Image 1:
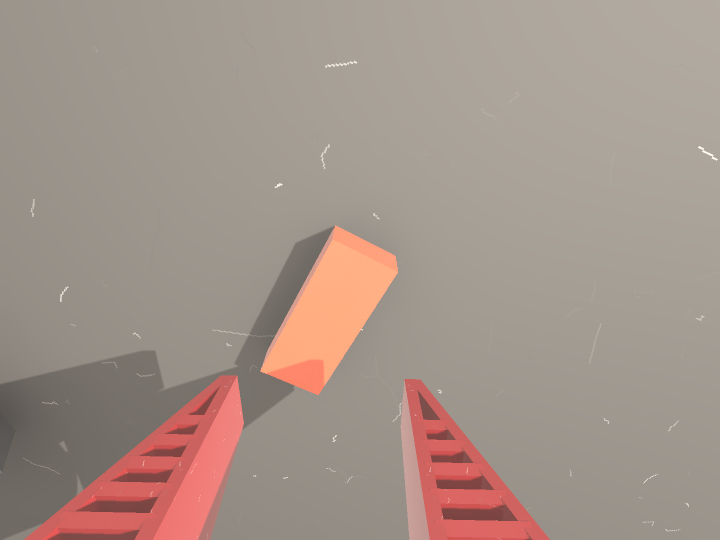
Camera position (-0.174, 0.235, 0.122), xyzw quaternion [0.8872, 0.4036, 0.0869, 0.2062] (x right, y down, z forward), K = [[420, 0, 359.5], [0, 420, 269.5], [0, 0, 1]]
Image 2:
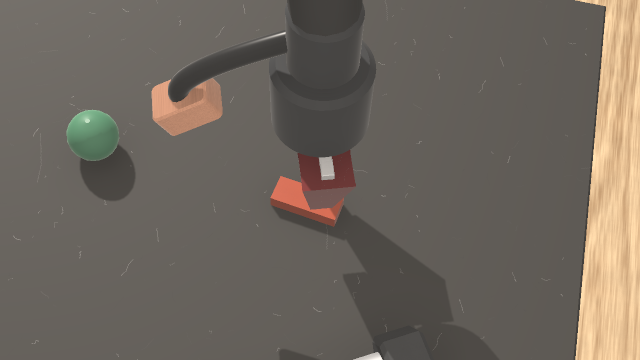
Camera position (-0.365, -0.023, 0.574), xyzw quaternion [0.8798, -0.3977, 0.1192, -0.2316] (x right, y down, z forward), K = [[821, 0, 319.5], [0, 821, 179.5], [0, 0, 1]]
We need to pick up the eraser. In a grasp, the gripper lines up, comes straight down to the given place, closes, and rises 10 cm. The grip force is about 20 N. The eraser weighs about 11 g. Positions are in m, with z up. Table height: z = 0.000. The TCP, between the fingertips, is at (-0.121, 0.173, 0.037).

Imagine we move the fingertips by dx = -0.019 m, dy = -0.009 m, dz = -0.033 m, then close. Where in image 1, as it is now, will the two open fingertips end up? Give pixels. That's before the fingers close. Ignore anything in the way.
(205, 307) and (336, 310)

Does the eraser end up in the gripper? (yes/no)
no

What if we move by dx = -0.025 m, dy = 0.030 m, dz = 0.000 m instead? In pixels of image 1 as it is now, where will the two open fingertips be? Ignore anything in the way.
(247, 271) and (437, 275)

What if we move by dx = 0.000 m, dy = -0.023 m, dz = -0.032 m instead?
(221, 367) and (344, 369)

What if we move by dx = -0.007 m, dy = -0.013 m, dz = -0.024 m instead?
(215, 353) and (349, 356)

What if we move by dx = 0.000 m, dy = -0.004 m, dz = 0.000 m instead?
(230, 407) and (390, 411)

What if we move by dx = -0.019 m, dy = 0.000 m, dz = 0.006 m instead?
(172, 370) and (353, 374)

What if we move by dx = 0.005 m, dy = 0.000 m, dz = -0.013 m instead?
(264, 377) and (408, 380)

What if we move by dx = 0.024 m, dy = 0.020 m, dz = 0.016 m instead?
(354, 464) and (536, 468)

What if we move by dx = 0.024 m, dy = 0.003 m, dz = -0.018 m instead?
(319, 399) and (453, 402)
